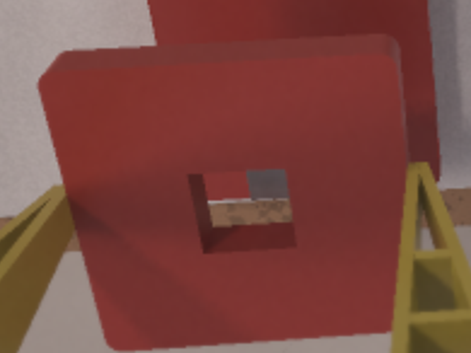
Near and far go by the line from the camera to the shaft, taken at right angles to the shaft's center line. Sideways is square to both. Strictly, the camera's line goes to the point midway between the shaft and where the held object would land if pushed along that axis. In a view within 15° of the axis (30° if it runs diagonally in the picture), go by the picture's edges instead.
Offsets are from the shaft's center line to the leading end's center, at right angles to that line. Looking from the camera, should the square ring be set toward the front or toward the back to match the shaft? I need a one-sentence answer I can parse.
It should be set toward the front.
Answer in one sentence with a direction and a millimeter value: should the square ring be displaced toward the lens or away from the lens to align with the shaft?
It should be displaced 1.3 mm toward the lens.
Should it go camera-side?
Yes.
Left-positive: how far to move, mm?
-2.6 mm
